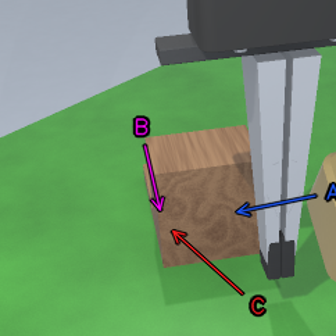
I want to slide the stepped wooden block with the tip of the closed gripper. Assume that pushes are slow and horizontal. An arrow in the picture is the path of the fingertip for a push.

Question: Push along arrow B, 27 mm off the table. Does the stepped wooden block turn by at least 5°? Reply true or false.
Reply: true
